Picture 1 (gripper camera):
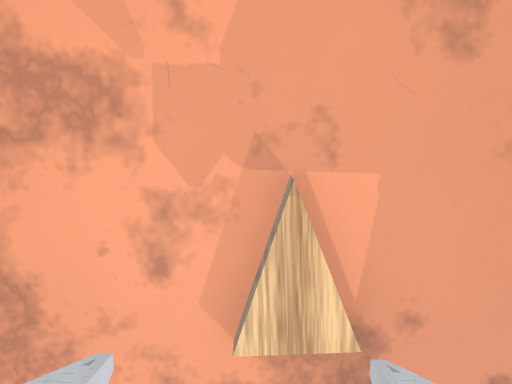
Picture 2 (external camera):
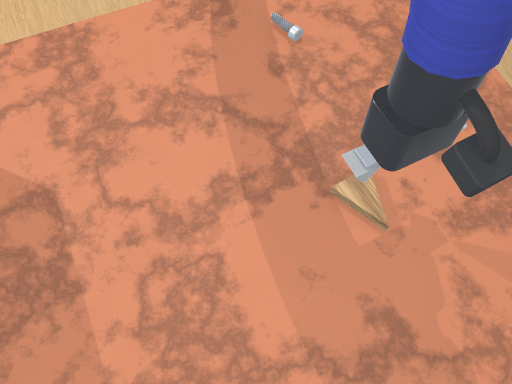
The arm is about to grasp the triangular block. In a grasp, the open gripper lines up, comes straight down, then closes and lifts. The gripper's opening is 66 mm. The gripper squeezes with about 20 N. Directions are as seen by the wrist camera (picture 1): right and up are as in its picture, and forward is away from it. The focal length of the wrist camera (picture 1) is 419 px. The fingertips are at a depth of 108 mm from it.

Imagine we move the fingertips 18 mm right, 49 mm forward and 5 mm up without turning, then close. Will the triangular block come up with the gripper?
No.
